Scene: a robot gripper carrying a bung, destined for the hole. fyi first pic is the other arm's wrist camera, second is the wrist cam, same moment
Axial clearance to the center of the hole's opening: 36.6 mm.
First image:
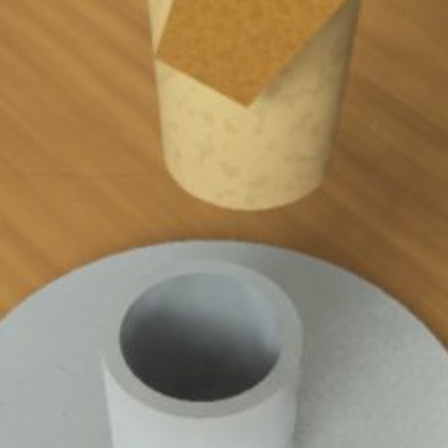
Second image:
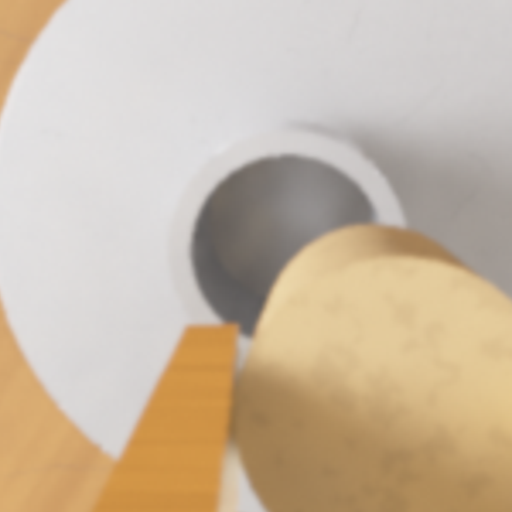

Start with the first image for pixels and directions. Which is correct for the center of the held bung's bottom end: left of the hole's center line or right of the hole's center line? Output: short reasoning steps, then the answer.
Leading end at (248, 148), hole at (201, 335)
Gap along the axis ≈ 36.6 mm
Pushed straight in, it lands at (243, 294)
Its miss has a component of 42.2 px right
Scale that way ≈ 5.4 px/mm
Offset = 42.2 / 5.4 = 7.8 mm
Answer: Right

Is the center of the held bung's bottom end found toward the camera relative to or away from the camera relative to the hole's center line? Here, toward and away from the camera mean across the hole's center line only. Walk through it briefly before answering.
Leading end at (248, 148), hole at (201, 335)
Gap along the axis ≈ 36.6 mm
Pushed straight in, it lands at (243, 294)
Its miss has a component of 40.5 px away from the camera
Scale that way ≈ 4.17 px/mm
Offset = 40.5 / 4.17 = 9.7 mm
Answer: Away
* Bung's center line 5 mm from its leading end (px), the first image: (249, 124)
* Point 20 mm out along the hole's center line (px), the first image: (200, 261)
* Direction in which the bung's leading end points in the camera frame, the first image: [0.03, 0.59, 0.80]
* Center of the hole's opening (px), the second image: (287, 251)
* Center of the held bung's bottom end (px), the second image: (375, 334)
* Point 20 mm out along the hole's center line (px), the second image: (285, 273)
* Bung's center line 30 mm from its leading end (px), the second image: (391, 399)
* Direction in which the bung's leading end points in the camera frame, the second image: [0.00, -0.17, 0.99]
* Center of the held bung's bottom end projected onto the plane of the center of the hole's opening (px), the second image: (362, 282)

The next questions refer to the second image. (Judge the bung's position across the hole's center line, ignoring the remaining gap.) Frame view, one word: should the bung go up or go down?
up

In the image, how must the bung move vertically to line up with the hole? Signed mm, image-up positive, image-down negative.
+4.8 mm
